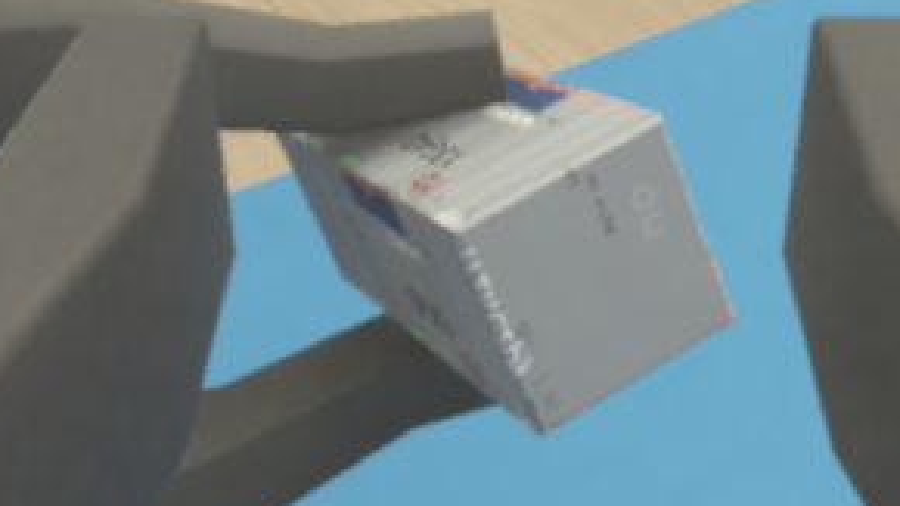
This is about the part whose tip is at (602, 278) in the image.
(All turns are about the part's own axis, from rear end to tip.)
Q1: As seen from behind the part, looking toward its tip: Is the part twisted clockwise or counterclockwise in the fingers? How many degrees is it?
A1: Clockwise, 11°

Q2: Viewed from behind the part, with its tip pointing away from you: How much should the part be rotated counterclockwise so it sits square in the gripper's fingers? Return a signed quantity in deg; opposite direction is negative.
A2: 11

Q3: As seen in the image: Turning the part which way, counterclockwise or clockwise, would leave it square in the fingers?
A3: Clockwise
